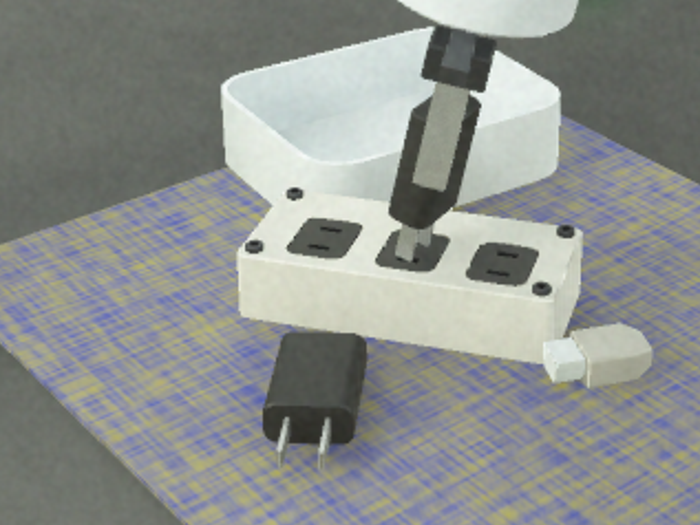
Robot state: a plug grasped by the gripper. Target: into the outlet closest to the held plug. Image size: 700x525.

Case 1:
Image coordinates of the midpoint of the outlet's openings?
(412, 250)
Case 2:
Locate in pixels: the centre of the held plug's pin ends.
(412, 250)
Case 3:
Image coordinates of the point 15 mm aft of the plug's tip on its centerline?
(420, 214)
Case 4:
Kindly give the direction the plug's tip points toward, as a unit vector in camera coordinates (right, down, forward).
[-0.22, 0.88, 0.43]
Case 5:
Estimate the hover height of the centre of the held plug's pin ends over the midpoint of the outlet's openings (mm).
2
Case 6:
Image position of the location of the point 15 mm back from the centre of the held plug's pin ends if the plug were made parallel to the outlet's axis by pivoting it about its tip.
(411, 212)
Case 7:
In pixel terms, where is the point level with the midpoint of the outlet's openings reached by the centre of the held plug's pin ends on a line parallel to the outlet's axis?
(412, 256)
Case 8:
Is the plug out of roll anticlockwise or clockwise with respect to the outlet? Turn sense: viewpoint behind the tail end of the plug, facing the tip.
Clockwise
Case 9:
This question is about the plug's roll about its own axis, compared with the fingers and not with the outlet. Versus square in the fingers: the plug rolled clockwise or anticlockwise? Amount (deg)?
20.2 degrees clockwise
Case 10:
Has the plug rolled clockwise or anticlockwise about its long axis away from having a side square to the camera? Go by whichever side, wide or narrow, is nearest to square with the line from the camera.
Clockwise
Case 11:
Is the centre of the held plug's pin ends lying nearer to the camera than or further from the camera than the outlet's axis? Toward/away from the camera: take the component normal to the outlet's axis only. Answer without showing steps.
Nearer
